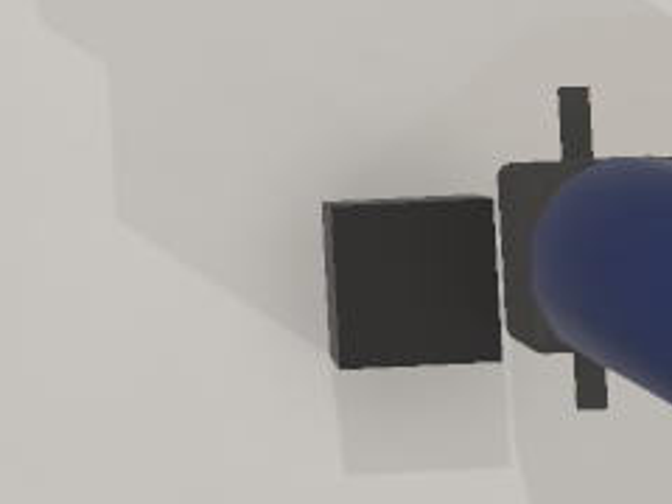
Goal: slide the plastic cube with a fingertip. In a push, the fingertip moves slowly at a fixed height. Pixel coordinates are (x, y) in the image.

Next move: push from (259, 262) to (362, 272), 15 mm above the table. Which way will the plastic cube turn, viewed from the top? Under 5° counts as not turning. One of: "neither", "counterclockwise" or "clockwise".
neither
